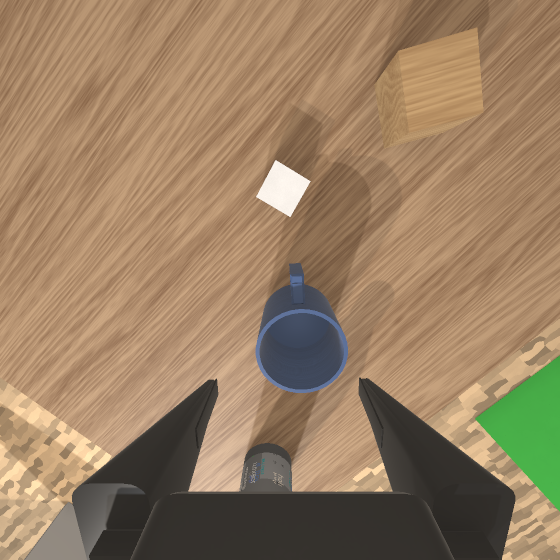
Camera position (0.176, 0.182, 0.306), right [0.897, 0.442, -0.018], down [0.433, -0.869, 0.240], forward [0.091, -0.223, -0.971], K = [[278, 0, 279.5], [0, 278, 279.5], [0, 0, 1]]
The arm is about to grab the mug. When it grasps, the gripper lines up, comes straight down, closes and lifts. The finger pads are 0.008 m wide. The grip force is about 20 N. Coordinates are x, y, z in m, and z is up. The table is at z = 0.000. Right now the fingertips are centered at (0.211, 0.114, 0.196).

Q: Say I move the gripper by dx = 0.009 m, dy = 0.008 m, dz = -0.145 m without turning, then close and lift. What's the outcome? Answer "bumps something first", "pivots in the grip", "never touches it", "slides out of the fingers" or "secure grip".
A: secure grip

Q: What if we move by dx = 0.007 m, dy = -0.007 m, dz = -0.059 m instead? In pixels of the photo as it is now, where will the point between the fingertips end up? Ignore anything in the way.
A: (291, 344)

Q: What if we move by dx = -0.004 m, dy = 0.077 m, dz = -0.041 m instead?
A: (345, 221)
